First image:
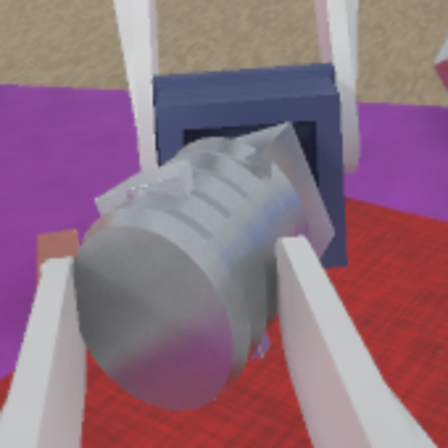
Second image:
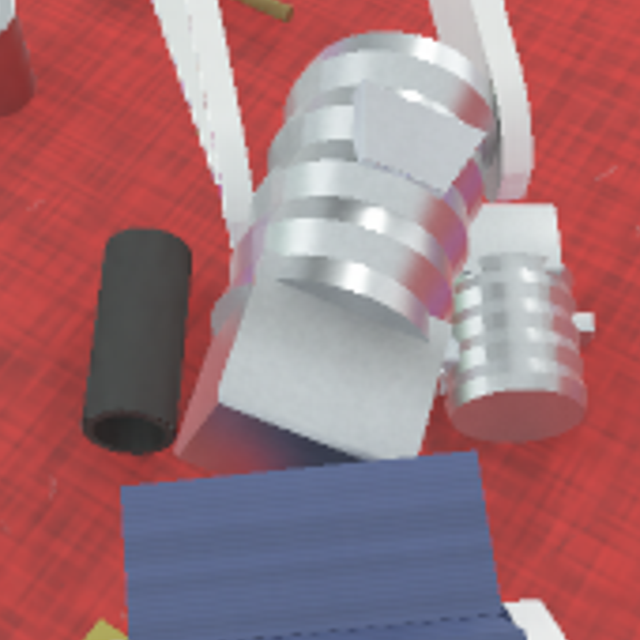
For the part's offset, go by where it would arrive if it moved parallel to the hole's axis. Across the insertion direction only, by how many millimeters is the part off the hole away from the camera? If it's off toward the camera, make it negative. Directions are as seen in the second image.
-1.4 mm
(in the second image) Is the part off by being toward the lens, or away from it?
Toward the lens, 1.4 mm.
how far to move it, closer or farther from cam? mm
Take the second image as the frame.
farther, 1.4 mm
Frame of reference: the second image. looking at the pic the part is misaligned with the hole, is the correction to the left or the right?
to the right
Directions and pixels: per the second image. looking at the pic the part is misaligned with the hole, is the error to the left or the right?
to the left
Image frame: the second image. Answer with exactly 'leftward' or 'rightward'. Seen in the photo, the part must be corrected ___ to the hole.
rightward
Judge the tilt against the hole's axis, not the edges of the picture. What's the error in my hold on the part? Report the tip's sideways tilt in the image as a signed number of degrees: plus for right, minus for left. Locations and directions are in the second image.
-21.8°
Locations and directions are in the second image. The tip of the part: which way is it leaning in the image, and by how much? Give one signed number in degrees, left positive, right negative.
21.8°
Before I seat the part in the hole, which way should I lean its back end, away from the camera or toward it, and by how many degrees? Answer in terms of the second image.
Toward the camera, by 3.1 degrees.
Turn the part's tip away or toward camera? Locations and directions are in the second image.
away
